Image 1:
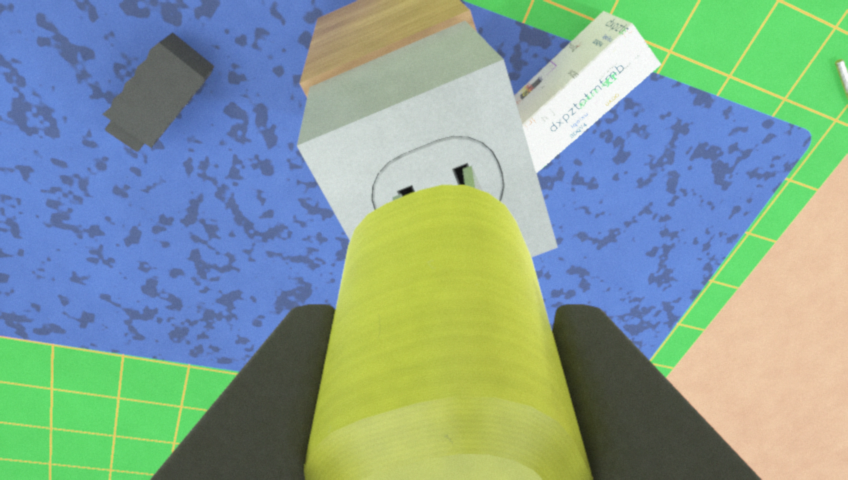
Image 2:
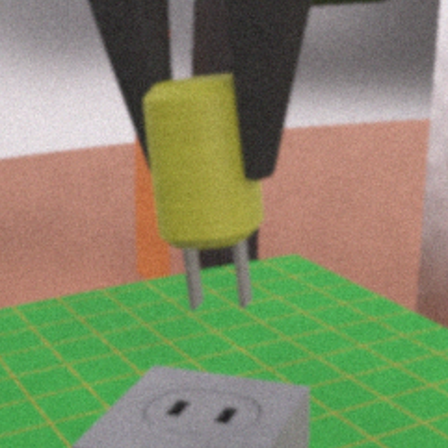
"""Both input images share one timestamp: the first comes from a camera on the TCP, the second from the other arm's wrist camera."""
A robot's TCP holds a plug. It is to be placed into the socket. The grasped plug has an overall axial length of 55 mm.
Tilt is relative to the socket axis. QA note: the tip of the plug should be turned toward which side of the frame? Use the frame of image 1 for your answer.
Left

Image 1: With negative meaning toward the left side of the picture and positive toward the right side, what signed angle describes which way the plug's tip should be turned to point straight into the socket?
-7°

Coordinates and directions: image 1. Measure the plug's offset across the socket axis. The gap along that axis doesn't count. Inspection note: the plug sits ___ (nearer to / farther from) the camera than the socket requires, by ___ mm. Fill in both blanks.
Nearer to, 12 mm

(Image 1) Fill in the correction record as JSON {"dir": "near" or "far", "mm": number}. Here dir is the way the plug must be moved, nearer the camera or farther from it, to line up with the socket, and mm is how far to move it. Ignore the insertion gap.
{"dir": "far", "mm": 12}

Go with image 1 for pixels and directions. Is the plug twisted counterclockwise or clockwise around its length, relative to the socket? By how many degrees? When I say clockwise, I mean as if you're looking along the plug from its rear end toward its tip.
counterclockwise, 4°

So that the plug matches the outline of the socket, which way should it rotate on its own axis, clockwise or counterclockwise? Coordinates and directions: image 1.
clockwise

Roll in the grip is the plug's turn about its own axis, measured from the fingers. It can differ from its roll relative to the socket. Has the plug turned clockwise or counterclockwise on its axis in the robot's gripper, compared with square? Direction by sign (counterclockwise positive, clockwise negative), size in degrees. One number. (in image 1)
24
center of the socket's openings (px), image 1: (438, 193)
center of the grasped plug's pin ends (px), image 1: (438, 195)
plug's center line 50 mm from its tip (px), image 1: (451, 471)
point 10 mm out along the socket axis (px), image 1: (445, 215)
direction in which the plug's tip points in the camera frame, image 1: [0.00, -0.57, 0.82]
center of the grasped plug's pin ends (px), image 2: (221, 305)
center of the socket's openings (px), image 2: (202, 411)
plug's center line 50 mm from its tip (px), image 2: (199, 100)
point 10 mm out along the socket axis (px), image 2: (200, 373)
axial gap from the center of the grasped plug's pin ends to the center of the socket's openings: 0.023 m
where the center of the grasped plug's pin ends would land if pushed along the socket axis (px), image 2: (222, 391)
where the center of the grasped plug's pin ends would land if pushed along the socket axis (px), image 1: (423, 143)
